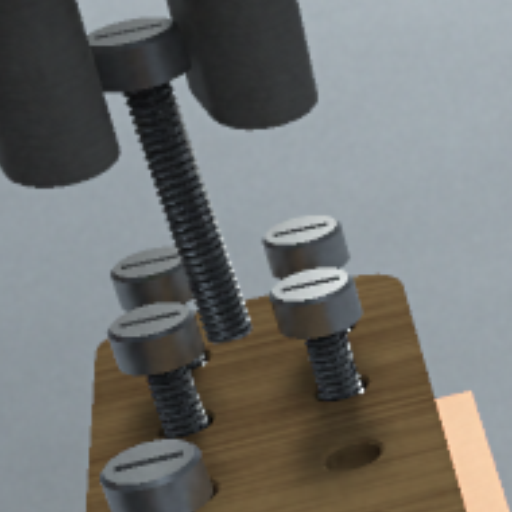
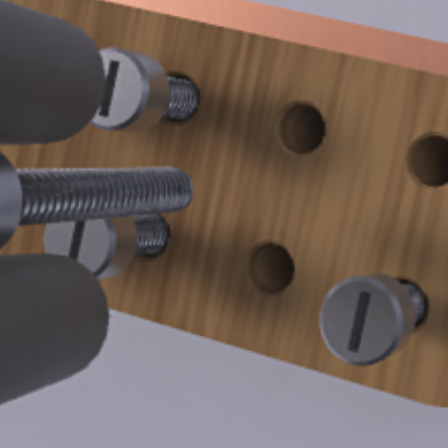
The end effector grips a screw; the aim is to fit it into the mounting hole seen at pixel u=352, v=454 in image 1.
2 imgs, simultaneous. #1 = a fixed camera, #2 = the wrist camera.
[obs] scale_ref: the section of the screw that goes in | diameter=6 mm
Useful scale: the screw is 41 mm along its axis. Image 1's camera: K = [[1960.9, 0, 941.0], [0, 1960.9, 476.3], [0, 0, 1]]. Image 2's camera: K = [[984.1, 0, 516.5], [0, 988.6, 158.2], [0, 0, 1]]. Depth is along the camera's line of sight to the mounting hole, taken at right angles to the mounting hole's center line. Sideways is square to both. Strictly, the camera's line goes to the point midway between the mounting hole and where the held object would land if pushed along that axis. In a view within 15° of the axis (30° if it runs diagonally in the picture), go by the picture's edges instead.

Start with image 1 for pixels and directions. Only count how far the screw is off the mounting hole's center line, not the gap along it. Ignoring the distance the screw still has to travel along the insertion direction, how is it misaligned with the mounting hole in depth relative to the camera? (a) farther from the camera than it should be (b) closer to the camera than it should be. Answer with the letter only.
a
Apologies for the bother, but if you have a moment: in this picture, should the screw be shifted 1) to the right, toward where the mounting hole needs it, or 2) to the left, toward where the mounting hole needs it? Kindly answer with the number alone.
1
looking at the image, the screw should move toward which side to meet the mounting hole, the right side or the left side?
the right side
